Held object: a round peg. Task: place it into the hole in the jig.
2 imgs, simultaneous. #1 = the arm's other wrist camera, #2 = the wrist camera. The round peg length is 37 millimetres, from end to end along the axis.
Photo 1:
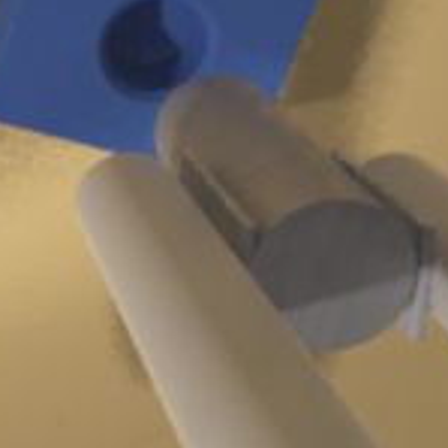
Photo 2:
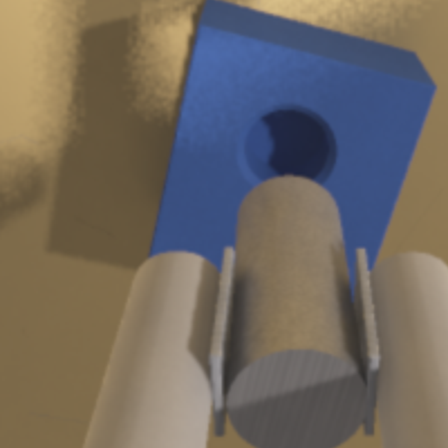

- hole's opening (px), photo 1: (158, 47)
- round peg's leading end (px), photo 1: (215, 131)
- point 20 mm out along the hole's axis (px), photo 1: (193, 98)
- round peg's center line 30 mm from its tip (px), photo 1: (304, 241)
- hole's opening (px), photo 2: (286, 152)
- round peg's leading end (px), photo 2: (288, 222)
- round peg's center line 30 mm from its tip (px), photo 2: (295, 360)
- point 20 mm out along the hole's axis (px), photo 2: (289, 201)
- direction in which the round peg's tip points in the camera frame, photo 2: [-0.05, -0.49, 0.87]
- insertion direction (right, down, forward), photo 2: [-0.05, -0.44, 0.90]
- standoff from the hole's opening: 28.6 mm
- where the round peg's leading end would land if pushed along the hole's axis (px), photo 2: (284, 147)
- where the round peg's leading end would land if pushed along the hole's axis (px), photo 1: (161, 52)

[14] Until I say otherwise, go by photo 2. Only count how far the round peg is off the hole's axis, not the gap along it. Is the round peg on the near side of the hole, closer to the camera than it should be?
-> Yes

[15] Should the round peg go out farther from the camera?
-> Yes

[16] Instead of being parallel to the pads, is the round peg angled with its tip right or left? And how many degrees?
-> left, 2°

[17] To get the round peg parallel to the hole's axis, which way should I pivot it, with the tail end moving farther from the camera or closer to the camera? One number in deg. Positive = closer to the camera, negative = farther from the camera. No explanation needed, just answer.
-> 4

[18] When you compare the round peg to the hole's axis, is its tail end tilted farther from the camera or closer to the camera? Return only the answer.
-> farther

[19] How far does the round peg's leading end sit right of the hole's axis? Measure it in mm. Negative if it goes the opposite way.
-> -0.4
